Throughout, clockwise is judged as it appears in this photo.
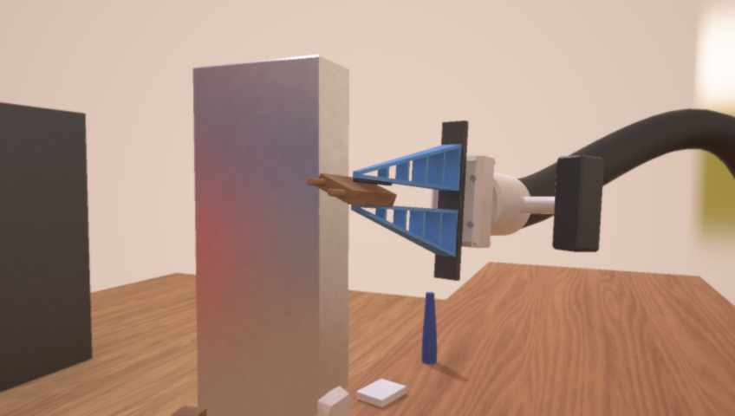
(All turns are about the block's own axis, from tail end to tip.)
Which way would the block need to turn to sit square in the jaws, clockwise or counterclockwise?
Counterclockwise
